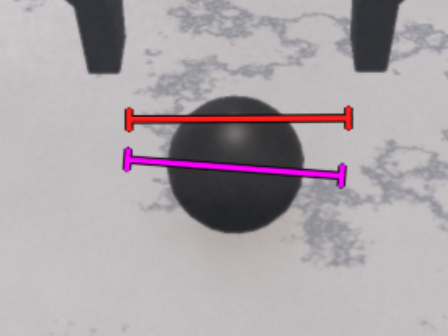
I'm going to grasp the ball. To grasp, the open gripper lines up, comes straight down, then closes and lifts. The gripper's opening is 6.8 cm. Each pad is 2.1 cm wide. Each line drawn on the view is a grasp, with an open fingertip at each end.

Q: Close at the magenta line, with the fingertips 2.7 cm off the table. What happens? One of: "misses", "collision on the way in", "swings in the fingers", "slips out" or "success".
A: success
